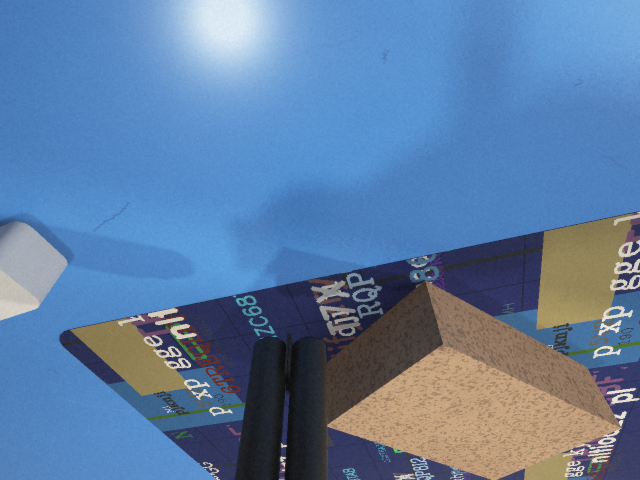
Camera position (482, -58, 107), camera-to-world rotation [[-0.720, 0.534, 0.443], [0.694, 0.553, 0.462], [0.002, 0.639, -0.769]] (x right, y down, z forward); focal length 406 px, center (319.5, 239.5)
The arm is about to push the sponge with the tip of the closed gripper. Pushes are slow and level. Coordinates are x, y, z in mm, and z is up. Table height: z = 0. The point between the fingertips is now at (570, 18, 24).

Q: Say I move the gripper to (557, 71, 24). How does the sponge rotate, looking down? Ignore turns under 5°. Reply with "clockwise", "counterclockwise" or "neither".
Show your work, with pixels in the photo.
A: The push goes from (290, 345) to (412, 390).
In the photo, it goes mostly right.
The center of mass is at (464, 394). Projected to the push's height, it's at (471, 417).
The push's line passes through the center of mass.
Pushing right, through the center of mass, slides it with almost no turn.
Answer: neither
